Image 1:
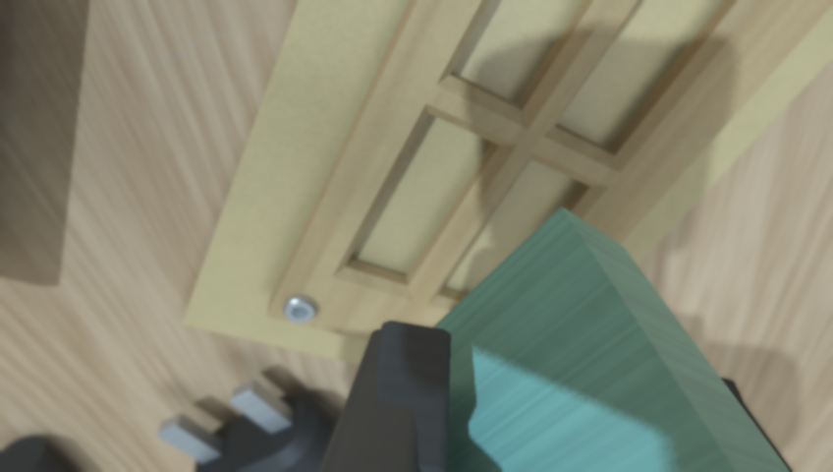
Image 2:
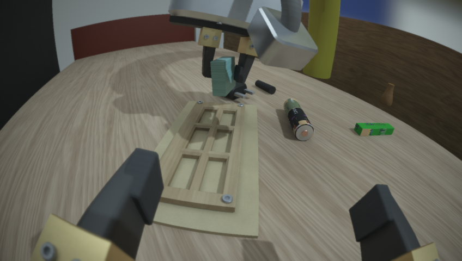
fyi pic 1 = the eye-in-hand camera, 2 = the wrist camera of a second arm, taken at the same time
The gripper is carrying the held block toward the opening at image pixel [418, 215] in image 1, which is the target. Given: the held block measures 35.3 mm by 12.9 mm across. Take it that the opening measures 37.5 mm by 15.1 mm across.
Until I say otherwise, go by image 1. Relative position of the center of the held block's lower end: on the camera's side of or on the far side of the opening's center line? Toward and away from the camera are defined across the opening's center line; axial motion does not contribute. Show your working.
Image 1: leading end at (494, 311), opening at (418, 215)
Image 2: leading end at (225, 90), opening at (227, 116)
Let g be the gap along the axis, d the offset away from image 1's camera, and s the offset to the right in image 1
s ≈ 7.5 mm
In image 1 it looks 15.3 mm out along the axis: 0.58 g + 0.81 d - 0.05 s = 15.3
In image 2 it looks 25.6 mm out along the axis: 0.89 g + 0.36 d - 0.27 s = 25.6
Solving: g = 32.7 mm, d = -4.0 mm
Answer: Camera's side
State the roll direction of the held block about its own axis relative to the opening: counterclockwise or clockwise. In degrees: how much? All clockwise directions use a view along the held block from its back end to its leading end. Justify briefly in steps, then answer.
Across its leading end, its midline runs from (418, 378) to (588, 227)
Matched to the opening, that would run from (434, 382) to (571, 219)
So it's rolled about 10° clockwise
Answer: 10 deg clockwise
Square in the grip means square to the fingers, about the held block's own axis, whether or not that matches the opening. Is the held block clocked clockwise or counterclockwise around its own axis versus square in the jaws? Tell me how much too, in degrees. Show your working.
Across its leading end, its midline runs from (418, 378) to (588, 227)
Square in the fingers, that would run from (466, 383) to (533, 212)
So it's rolled about 29° clockwise
Answer: 29 deg clockwise
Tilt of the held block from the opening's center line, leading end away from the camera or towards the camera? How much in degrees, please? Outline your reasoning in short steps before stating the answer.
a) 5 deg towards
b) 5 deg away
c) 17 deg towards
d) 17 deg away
Leading end at (494, 311)
20 mm back along its center line: (549, 450)
If it were straight, that would be at (542, 445)
The difference has a component of 7.6 px away from the camera
At about 4.78 px/mm, that's 7.6 / 4.78 = 1.6 mm
Its back end leans asin(1.6 / 20) = 5° that way, so its leading end points towards the camera
Answer: a
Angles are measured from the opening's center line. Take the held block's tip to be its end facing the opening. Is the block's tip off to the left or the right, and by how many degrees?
The left, 2°
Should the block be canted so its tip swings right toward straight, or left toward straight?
Right
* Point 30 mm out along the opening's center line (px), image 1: (445, 329)
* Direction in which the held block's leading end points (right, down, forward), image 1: [-0.18, -0.64, 0.75]
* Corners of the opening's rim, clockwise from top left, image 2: (223, 108), (235, 109), (232, 124), (218, 123)
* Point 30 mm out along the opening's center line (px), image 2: (228, 90)
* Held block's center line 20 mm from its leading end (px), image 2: (224, 71)
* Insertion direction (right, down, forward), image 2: [-0.04, 0.85, 0.52]
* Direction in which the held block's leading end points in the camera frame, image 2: [0.04, 0.88, 0.48]
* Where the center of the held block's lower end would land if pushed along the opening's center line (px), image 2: (224, 119)
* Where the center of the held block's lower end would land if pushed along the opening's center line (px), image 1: (451, 187)
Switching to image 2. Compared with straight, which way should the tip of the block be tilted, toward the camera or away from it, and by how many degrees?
Away from the camera, 3°
